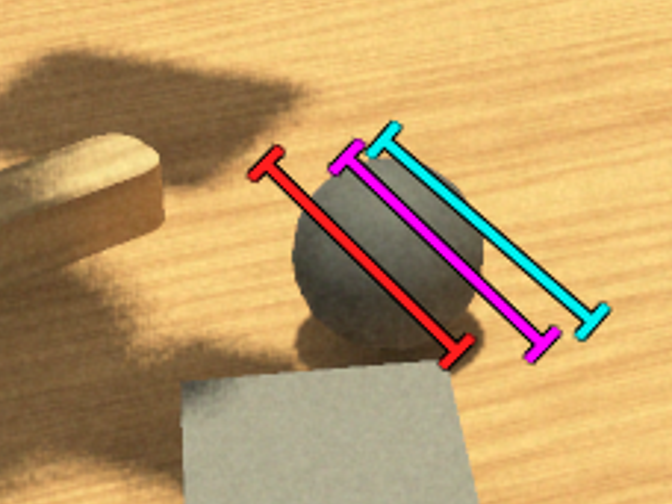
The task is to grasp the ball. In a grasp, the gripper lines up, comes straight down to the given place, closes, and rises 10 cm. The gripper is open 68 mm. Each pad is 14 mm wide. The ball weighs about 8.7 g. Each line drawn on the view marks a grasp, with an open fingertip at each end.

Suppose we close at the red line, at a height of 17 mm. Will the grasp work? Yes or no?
Yes
